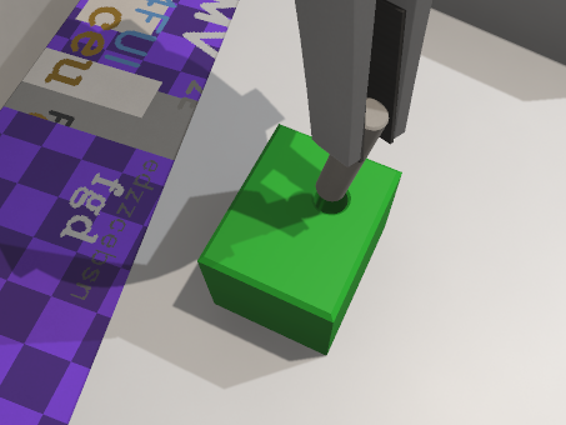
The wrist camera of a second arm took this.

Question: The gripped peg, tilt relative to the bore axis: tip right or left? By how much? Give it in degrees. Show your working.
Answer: Tip at [330, 188]
30 mm back along its center line: [358, 135]
If it were straight, that would be at [336, 130]
The difference has a component of 22.7 px right
At about 3.86 px/mm, that's 22.7 / 3.86 = 5.9 mm
Its upper end leans asin(5.9 / 30) = 11° that way, so its tip points left
Answer: Left, 11°
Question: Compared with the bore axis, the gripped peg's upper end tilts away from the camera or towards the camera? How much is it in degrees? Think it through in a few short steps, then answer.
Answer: Tip at [330, 188]
30 mm back along its center line: [358, 135]
If it were straight, that would be at [336, 130]
The difference has a component of 1.1 px towards the camera
At about 3.18 px/mm, that's 1.1 / 3.18 = 0.3 mm
Its upper end leans asin(0.3 / 30) = 1° that way, so its tip points away from the camera
Answer: Towards, 1°
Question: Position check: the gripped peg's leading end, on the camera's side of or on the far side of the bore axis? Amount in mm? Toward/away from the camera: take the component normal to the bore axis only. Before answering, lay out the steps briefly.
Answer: Tip at [330, 188], bore at [331, 198]
Gap along the axis ≈ 8.0 mm
Pushed straight in, it lands at [328, 201]
Its miss has a component of 3.2 px towards the camera
Scale that way ≈ 2.74 px/mm
Offset = 3.2 / 2.74 = 1.2 mm
Answer: Camera's side, 1.2 mm
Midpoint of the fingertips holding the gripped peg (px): [358, 140]
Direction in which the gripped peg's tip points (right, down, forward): [-0.20, 0.39, 0.90]
